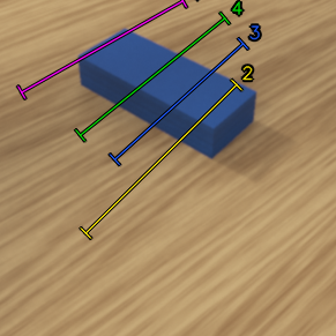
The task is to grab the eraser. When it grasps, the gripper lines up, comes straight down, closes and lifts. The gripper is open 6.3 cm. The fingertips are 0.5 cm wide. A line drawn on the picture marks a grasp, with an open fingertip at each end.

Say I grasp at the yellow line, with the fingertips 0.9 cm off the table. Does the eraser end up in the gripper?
No
